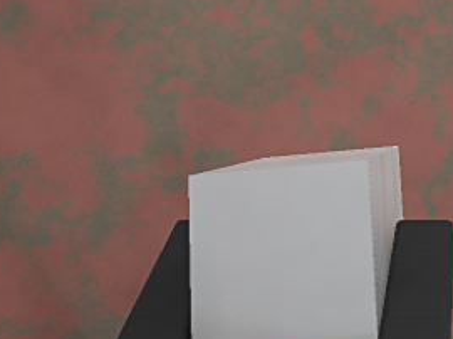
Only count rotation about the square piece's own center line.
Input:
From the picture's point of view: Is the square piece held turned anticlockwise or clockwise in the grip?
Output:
Anticlockwise

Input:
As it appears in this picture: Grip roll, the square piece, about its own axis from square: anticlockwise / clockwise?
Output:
Anticlockwise

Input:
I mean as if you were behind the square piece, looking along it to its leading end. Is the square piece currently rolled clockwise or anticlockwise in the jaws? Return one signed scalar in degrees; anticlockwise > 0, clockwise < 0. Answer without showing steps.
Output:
5

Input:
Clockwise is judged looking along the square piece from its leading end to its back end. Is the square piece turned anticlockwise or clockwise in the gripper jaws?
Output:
Clockwise
